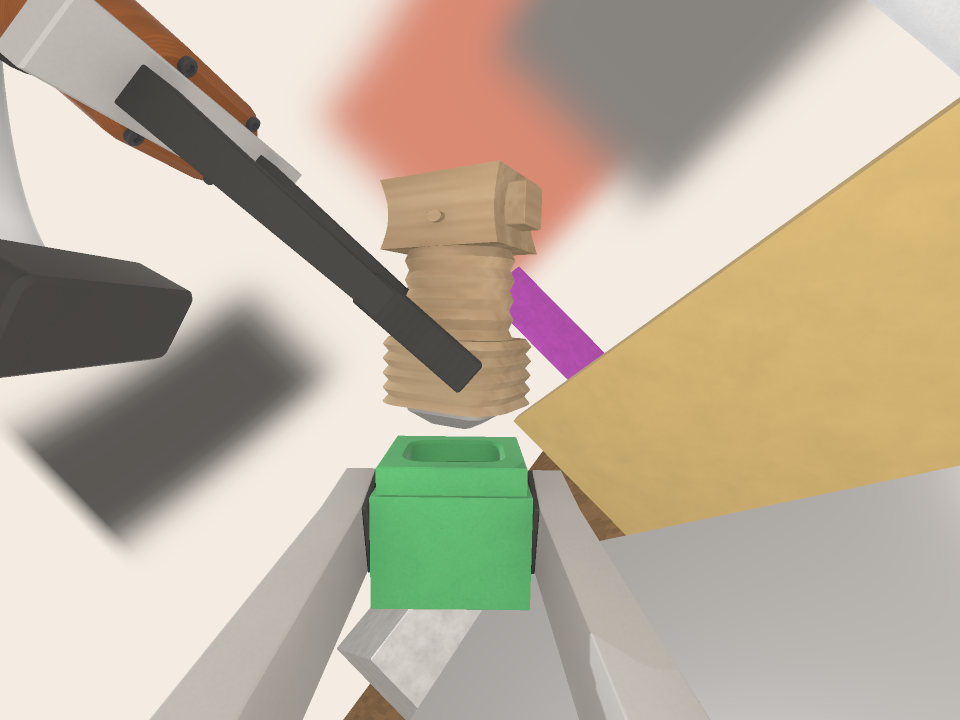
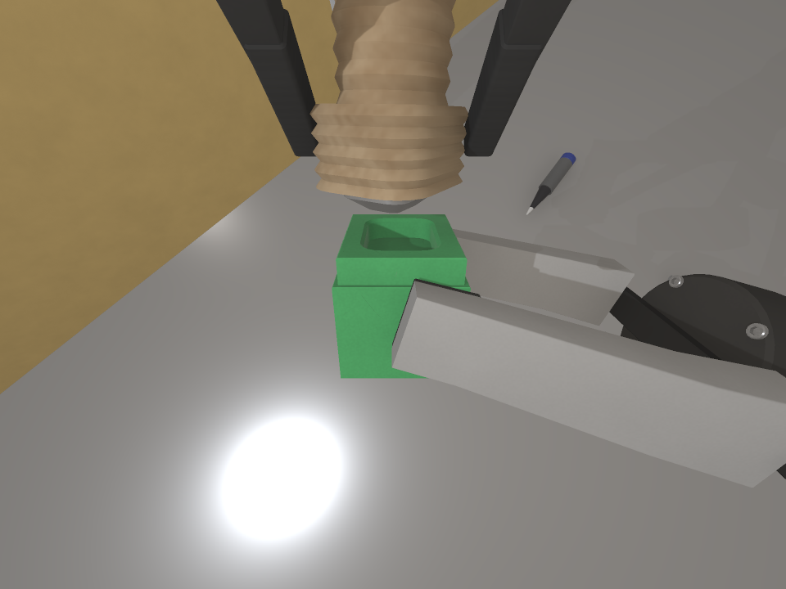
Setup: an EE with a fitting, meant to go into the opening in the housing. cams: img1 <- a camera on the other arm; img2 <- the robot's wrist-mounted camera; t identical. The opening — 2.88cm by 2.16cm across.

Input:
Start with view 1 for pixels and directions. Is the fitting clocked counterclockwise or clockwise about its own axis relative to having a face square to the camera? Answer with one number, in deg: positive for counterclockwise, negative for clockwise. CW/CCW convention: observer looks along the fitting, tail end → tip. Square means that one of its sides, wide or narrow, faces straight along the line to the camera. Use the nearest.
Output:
-33
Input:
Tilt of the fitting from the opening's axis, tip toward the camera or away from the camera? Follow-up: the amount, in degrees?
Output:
1° away
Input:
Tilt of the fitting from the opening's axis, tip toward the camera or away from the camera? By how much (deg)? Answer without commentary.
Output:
1° away
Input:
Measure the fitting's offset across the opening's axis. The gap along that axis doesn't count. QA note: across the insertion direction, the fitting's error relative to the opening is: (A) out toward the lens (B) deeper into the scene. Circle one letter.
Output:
B
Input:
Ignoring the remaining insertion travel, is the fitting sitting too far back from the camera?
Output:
Yes.
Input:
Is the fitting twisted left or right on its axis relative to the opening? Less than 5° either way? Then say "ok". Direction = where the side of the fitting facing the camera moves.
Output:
Left
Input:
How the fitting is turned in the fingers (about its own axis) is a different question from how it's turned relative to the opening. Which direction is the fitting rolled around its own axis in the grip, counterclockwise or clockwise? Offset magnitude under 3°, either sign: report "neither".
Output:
Clockwise
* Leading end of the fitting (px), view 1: [456, 422]
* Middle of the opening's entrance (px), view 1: [454, 450]
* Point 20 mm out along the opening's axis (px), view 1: [455, 386]
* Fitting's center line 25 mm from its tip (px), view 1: [457, 343]
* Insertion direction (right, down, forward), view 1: [-0.01, 0.99, 0.11]
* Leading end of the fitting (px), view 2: [392, 206]
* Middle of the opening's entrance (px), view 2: [400, 232]
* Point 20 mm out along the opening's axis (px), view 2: [400, 165]
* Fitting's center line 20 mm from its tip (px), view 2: [393, 133]
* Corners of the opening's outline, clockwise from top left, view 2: [368, 219], [429, 219], [439, 249], [362, 249]
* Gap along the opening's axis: 0.8 cm
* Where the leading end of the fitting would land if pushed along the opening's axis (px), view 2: [392, 232]
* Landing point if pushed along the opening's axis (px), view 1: [455, 448]
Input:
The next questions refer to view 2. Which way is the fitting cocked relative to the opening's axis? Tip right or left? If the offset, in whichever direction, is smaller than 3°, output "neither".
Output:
neither
